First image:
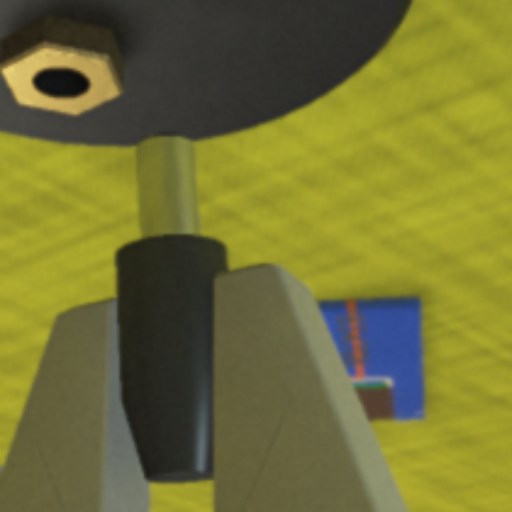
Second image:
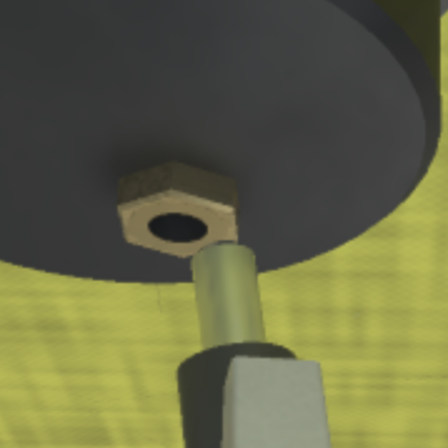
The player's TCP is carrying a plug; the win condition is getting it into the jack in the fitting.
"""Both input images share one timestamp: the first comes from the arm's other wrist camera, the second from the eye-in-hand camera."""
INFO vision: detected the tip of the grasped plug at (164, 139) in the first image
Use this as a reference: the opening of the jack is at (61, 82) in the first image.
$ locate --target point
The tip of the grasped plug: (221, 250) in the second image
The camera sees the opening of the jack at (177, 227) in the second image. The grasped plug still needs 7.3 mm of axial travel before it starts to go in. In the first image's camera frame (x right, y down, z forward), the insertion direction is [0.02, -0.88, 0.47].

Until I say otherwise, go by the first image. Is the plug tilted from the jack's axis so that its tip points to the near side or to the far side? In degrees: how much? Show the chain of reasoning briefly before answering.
If it were straight, the plug would be seen about 59° from end-on
It's seen about 67° from end-on
Its rear end leans 67 - 59 = 8° to the far side, so its tip points to the near side
So: 8° to the near side
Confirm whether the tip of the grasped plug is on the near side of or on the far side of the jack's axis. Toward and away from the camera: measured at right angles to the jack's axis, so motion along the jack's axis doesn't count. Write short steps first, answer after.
The first image: tip at (164, 139), jack at (61, 82)
The second image: tip at (221, 250), jack at (177, 227)
Let g be the gap along the axis, d the offset away from the first image's camera, and s the offset to the right in the first image
s ≈ 10.0 mm
In the first image it looks 4.4 mm out along the axis: 0.84 g + 0.55 d - 0.02 s = 4.4
In the second image it looks 3.9 mm across the axis (right is positive): 0.8 d + 0.6 s = 3.9
Solving: g = 7.2 mm, d = -2.6 mm
So: Near side
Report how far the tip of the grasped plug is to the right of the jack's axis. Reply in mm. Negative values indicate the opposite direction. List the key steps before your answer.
Tip at (164, 139), jack at (61, 82)
Gap along the axis ≈ 7.3 mm
Pushed straight in, it lands at (166, 73)
Its miss has a component of 104.9 px right
Scale that way ≈ 10.45 px/mm
Offset = 104.9 / 10.45 = 10.0 mm
So: 10.0
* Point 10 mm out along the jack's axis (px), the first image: (54, 172)
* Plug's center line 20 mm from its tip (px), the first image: (176, 349)
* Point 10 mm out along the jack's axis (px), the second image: (170, 323)
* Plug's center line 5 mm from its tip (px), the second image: (228, 302)
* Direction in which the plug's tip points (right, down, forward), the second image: [-0.12, -0.90, 0.41]
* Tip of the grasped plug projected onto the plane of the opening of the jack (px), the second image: (226, 178)
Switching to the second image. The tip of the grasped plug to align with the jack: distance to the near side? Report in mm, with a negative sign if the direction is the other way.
-9.6
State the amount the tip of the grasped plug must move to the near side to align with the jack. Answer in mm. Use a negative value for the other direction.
-9.6
